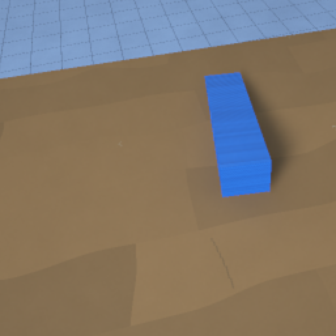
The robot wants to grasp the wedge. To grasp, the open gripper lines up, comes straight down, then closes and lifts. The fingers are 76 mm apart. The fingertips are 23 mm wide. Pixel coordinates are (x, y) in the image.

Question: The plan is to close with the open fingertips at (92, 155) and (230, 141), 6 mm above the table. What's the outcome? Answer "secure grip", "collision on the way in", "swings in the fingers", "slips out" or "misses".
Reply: collision on the way in
